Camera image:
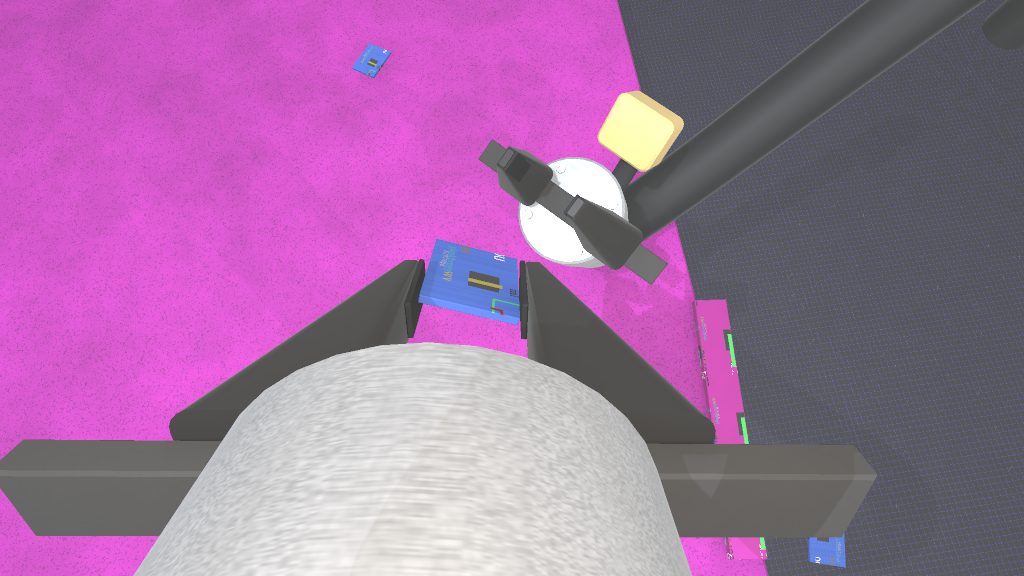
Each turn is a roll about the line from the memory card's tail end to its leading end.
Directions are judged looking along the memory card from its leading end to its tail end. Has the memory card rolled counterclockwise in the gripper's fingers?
Yes
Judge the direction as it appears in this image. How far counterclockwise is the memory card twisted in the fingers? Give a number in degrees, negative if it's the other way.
-15
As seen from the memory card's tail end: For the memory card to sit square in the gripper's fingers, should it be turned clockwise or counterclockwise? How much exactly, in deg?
Counterclockwise, 15 deg
